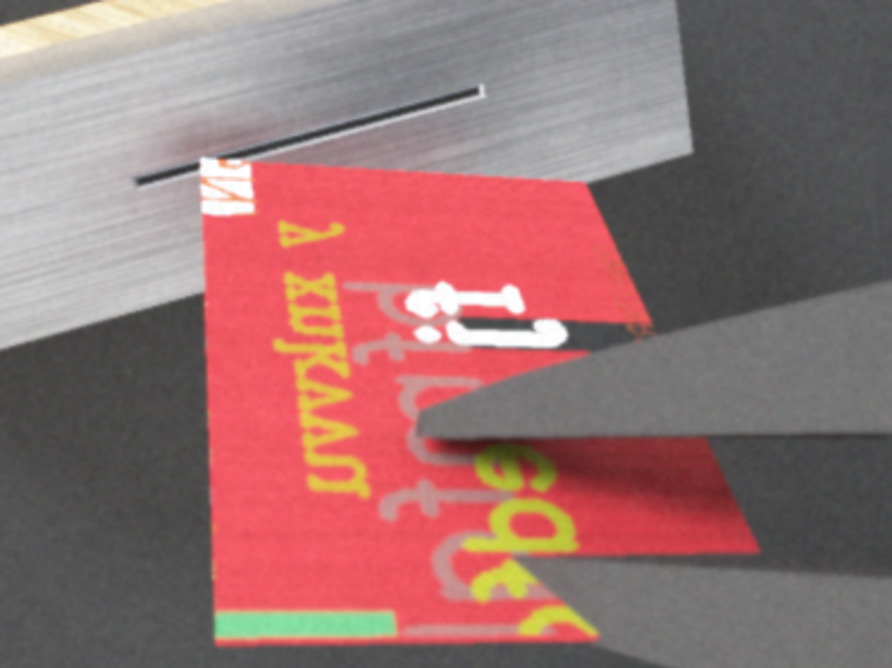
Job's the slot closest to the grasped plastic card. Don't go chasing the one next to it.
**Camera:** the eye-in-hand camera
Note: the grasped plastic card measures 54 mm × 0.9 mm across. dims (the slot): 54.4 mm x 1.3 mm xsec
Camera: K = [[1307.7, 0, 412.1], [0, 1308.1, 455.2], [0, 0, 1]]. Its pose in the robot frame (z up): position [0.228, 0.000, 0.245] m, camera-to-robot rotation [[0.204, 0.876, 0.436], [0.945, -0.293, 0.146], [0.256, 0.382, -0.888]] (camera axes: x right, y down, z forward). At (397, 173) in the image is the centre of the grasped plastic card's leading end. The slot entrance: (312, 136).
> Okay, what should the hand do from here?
Swing the grasped plastic card's back end 6° to the right and 18° toward the top of the picture, pivoting on its leading end. Twist it 17° anticlockwise, as seen from its back end. Move the grasped plastic card 8.0 mm to the left and 2.0 mm toward the top of the picture. Then guide it straight in.

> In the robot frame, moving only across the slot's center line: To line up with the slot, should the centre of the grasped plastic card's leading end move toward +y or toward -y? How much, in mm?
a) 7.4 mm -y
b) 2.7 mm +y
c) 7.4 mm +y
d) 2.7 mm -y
a

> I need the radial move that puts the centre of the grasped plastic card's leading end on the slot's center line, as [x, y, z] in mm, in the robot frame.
[-3.6, -7.4, 0.0]

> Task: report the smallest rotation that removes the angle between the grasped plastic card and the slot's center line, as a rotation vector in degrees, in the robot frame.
[-10, -16, 0]

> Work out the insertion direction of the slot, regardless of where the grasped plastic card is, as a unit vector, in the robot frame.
[0.00, 0.00, -1.00]

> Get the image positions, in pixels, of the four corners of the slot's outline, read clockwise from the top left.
(142, 177), (473, 88), (475, 96), (144, 185)

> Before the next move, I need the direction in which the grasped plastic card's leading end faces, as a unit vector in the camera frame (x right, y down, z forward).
[-0.14, -0.65, 0.75]

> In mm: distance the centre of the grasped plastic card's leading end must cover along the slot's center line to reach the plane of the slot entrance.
Unclear from nearly end-on: roughly 9 to 30 mm. A side view would help.

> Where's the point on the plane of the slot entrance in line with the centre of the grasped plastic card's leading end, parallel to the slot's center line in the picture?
(364, 147)

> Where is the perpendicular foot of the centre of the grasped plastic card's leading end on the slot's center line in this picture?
(340, 161)

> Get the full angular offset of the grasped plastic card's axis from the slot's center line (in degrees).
19
